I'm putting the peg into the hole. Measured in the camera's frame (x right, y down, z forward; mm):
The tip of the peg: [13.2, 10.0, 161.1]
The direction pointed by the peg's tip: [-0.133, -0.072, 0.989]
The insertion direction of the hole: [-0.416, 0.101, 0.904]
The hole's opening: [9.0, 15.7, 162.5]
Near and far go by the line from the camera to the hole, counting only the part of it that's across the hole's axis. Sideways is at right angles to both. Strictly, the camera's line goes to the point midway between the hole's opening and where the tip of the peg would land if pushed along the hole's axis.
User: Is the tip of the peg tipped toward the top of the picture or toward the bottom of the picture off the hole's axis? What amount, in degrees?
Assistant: 9° up
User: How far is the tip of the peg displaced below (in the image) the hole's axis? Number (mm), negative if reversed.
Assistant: -5
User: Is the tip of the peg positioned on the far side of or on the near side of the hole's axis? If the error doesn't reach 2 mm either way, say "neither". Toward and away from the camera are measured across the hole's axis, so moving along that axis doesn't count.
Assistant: Far side
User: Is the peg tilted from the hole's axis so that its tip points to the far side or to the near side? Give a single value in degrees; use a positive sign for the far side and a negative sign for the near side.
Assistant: +17
